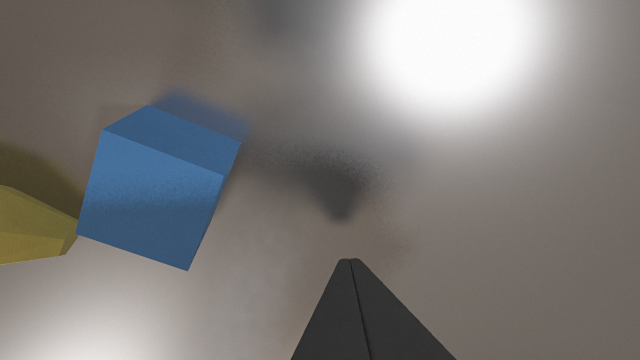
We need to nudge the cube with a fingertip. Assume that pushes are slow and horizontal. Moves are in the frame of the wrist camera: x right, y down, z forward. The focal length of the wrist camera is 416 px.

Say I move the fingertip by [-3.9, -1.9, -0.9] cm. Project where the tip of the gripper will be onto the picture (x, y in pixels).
[203, 200]

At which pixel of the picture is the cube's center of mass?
[166, 183]

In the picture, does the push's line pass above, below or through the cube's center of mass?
Through it

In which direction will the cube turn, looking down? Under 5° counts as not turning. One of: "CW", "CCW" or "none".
none
